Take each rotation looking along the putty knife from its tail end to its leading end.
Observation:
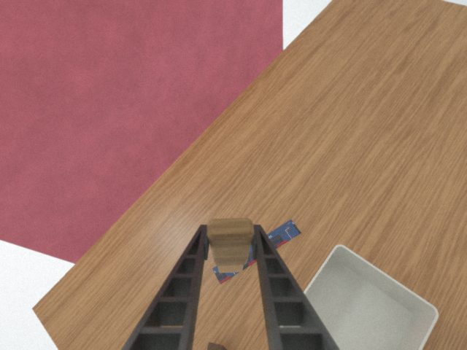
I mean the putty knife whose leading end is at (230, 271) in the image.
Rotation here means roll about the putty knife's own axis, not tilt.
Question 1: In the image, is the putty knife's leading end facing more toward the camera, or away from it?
Away
